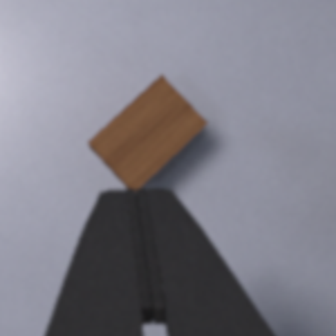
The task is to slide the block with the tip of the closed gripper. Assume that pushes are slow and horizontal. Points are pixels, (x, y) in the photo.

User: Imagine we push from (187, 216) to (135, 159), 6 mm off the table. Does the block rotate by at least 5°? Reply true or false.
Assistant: true
